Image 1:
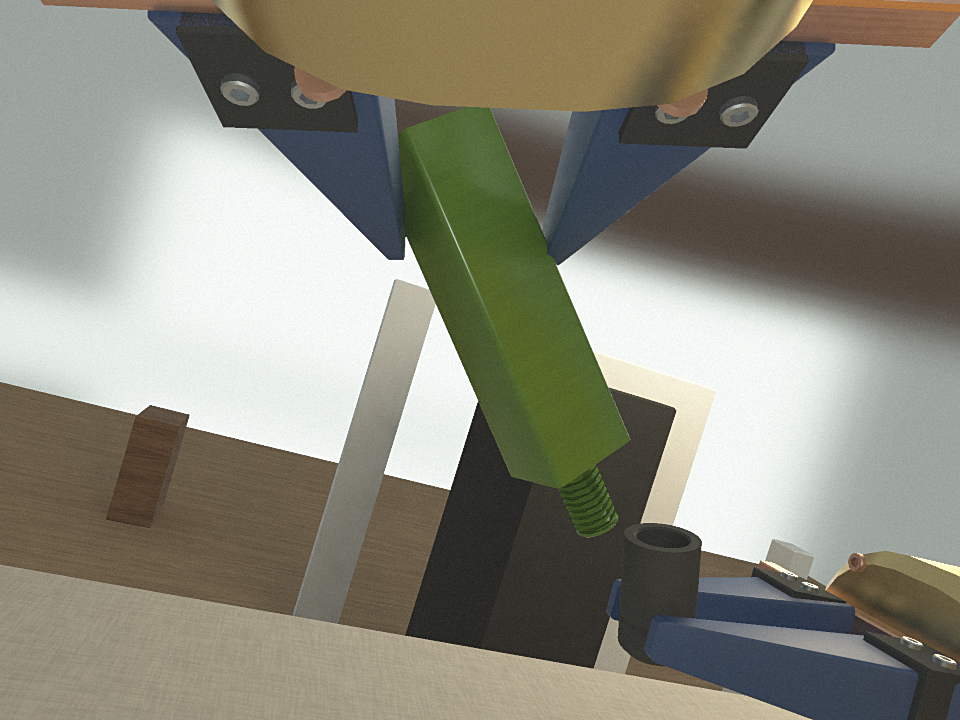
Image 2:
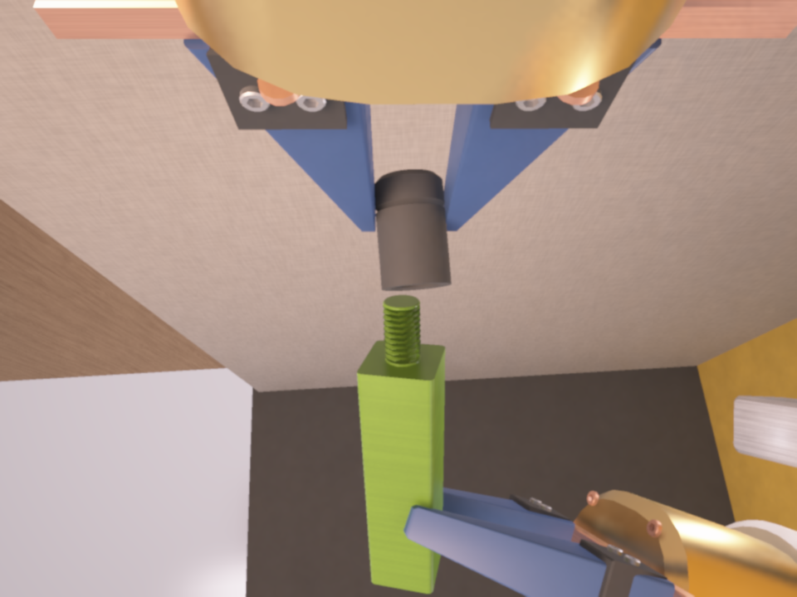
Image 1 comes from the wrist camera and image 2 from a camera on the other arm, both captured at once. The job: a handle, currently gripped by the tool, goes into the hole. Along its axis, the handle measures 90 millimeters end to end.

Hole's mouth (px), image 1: [662, 536]
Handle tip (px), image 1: [597, 525]
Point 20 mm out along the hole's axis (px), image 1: [668, 447]
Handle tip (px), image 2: [401, 301]
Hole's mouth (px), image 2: [416, 287]
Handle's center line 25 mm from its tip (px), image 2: [403, 385]
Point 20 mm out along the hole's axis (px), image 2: [423, 372]
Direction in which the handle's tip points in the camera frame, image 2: [-0.02, -0.93, -0.37]
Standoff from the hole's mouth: 2 mm
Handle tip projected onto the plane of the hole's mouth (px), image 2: [400, 292]
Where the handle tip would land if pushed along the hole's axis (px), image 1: [597, 534]

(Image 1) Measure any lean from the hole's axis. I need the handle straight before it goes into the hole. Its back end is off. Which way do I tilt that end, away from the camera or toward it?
Away from the camera.

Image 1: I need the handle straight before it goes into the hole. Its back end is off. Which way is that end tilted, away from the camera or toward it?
Toward the camera.
